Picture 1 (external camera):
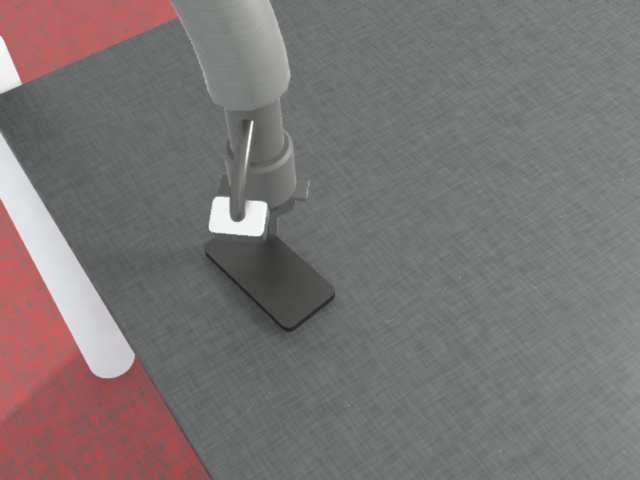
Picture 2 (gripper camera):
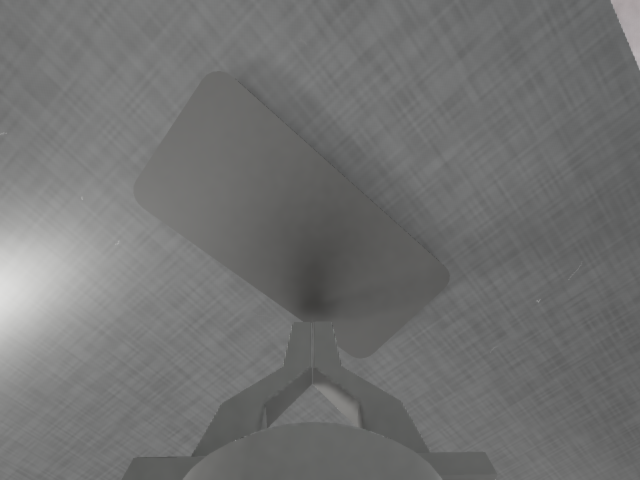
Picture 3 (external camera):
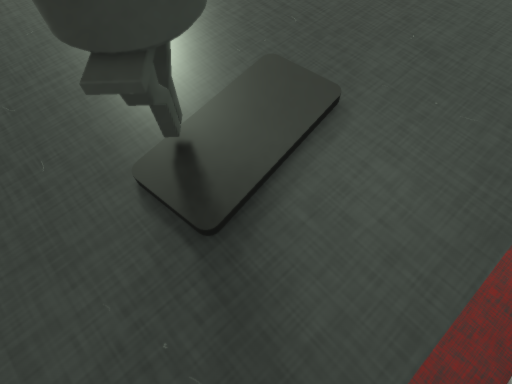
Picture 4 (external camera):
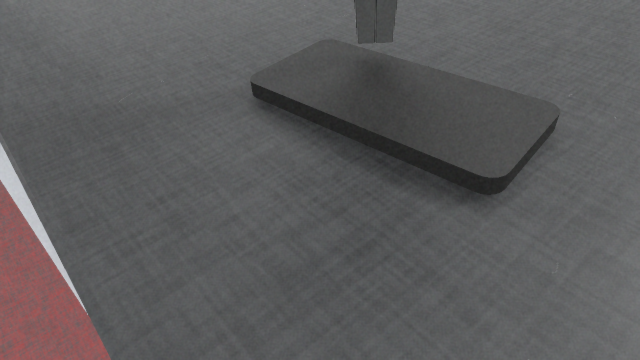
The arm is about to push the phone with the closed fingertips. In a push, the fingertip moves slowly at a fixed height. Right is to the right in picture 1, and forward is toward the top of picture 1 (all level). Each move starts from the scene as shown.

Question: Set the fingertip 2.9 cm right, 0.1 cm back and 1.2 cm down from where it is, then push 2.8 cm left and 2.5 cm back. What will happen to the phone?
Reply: It slides, and turns counterclockwise by about 15° (seen from above).

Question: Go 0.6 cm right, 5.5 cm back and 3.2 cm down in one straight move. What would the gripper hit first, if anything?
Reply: The phone

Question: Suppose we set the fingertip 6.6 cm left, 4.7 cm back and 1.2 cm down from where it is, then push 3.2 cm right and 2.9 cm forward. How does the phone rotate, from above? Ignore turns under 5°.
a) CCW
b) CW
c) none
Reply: b

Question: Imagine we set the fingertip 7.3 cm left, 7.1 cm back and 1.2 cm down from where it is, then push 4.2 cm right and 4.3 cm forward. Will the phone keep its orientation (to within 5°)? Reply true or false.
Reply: false

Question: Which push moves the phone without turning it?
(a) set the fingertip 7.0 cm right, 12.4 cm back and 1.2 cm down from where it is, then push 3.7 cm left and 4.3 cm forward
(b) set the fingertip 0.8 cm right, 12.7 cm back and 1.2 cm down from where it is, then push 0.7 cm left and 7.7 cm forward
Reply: (a)

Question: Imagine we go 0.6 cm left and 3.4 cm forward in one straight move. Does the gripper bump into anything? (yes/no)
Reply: no
